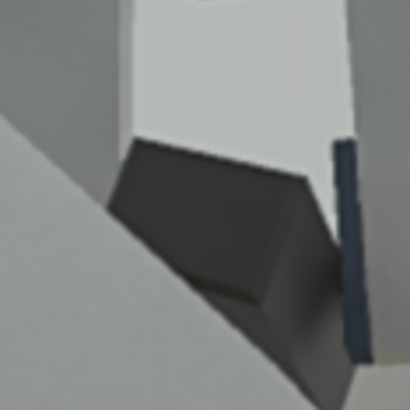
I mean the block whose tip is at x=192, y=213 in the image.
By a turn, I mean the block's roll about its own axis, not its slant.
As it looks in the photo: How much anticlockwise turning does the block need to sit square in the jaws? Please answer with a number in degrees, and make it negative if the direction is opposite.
+20
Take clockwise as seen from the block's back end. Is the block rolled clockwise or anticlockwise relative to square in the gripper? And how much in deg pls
Anticlockwise, 20°
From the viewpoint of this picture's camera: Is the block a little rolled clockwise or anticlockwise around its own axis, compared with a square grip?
Clockwise
